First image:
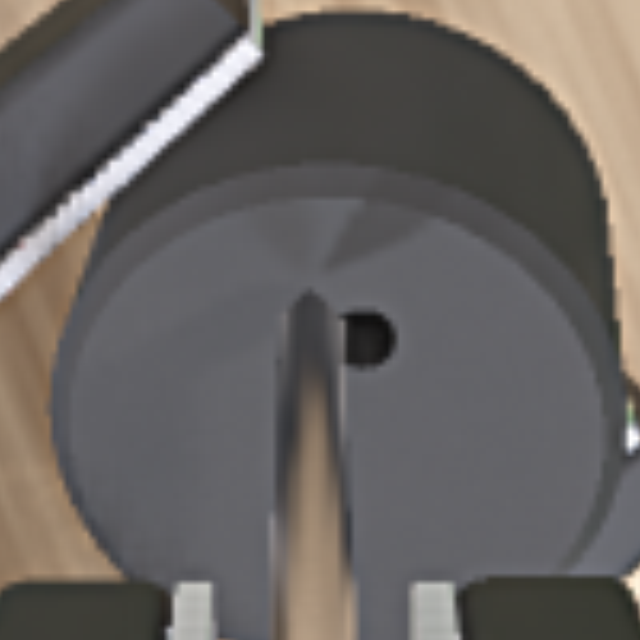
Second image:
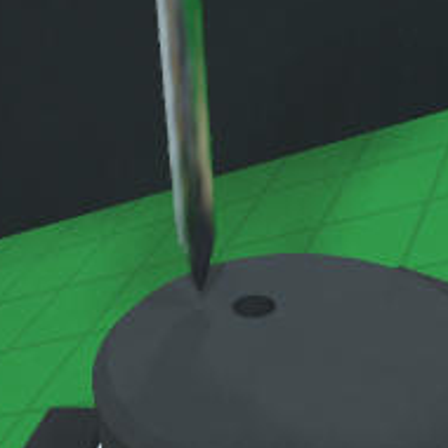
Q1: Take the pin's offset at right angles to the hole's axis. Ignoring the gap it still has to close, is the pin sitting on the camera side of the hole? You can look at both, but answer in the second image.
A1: No
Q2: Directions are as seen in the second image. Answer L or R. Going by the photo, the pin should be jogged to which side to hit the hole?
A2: R
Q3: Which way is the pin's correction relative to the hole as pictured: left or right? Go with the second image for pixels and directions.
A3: Right
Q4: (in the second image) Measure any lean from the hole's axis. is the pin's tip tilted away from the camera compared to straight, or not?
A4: no
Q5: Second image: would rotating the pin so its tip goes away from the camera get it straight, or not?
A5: yes
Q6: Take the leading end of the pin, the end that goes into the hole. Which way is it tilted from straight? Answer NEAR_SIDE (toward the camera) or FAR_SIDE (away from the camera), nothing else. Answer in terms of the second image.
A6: NEAR_SIDE
